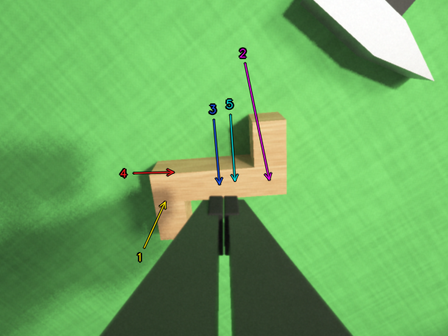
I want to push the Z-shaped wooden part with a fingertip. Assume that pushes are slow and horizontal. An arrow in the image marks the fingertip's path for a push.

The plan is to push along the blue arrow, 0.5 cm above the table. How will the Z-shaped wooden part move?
It slides along with almost no turn.
